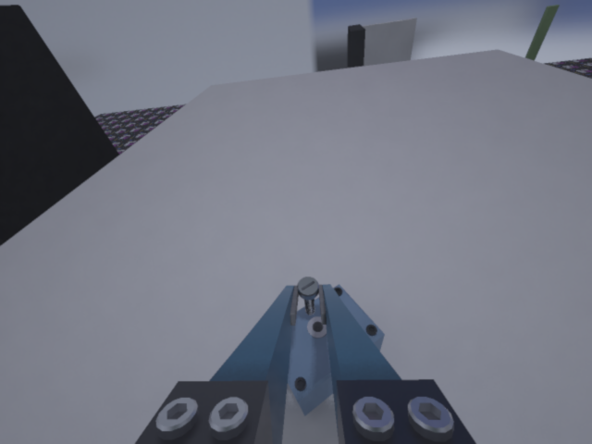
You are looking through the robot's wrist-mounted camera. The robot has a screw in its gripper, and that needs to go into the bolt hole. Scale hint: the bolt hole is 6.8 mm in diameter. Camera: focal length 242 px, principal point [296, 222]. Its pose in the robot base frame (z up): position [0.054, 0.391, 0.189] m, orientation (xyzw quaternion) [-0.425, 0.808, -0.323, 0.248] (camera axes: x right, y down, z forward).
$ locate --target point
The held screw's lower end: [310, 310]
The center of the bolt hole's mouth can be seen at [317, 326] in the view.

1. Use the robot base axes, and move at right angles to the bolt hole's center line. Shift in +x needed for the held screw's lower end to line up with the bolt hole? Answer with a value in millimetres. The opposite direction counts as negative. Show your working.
Move right ≈ 3.0 mm, along [-0.43, -0.90, 0.00]
Move away from the camera ≈ -5.5 mm, along [0.90, -0.43, 0.00]
x: 3.0 × -0.43 + -5.5 × 0.9 = -6.2 mm
Answer: -6.2
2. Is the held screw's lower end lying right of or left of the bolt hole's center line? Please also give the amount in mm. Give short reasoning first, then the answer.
Lower end at [310, 310], bolt hole at [317, 326]
Gap along the axis ≈ 10.8 mm
Pushed straight in, it lands at [311, 319]
Its miss has a component of 4.8 px left
Scale that way ≈ 1.59 px/mm
Offset = 4.8 / 1.59 = 3.0 mm
Answer: left, 3.0 mm
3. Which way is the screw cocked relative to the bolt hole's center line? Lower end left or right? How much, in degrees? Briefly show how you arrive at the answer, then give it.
Lower end at [310, 310]
30 mm back along its center line: [308, 286]
If it were straight, that would be at [305, 282]
The difference has a component of 2.4 px right
At about 1.92 px/mm, that's 2.4 / 1.92 = 1.2 mm
Its tail end leans asin(1.2 / 30) = 2° that way, so its lower end points left
Answer: left, 2°
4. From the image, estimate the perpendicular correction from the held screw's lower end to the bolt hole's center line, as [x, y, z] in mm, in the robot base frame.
[-6.3, -0.4, 0.0]
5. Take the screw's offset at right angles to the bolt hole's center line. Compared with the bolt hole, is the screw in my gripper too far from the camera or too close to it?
It's too far from the camera.
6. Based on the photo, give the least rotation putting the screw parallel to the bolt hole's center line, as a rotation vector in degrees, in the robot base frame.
[0, 5, 0]
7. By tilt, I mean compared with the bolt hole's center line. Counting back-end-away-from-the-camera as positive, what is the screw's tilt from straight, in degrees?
-5 degrees
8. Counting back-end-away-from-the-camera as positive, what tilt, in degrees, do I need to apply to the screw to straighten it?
5 degrees
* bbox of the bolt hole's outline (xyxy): [312, 321, 323, 332]
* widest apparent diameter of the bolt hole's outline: 11 px
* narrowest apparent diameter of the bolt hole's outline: 11 px
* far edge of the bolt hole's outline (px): [316, 321]
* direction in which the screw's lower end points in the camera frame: [0.08, 0.68, 0.73]
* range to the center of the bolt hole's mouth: 16.4 cm
